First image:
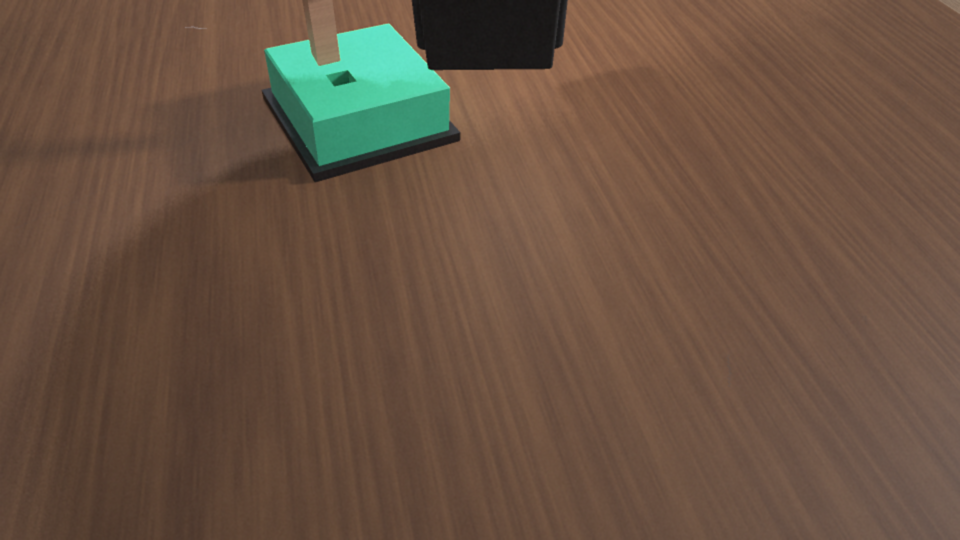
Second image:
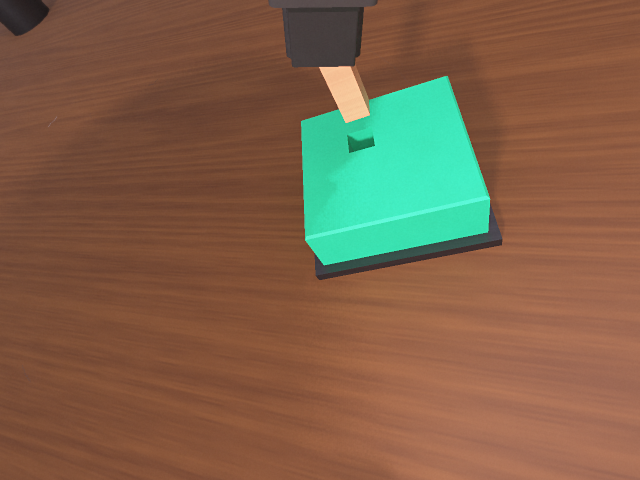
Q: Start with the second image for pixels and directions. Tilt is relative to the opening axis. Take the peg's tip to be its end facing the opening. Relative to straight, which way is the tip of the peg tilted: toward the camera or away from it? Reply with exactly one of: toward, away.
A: toward

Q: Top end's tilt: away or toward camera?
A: away

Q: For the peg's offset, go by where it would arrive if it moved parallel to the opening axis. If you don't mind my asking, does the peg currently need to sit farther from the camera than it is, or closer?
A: closer

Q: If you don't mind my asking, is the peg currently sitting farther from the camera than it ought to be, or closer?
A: farther

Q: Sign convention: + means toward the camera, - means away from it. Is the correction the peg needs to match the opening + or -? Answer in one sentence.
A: The correction is +.

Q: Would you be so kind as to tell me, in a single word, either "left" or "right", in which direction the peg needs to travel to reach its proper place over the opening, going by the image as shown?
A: left

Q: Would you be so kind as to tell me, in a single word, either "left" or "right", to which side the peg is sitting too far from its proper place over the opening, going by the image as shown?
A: right

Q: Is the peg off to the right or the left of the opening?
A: It's off to the right.

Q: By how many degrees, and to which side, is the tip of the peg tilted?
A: 4° to the right

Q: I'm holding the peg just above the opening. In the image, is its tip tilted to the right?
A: Yes
